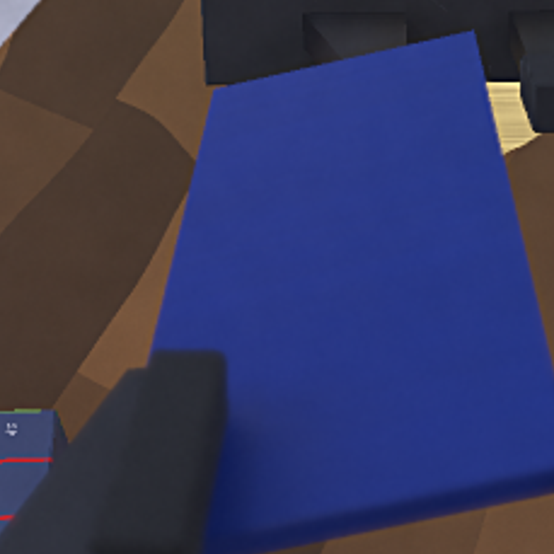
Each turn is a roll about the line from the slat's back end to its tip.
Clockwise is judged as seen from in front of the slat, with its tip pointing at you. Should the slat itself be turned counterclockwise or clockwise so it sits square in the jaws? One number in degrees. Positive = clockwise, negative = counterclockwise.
-14
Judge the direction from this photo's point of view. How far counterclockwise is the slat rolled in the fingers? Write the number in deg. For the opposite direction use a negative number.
14
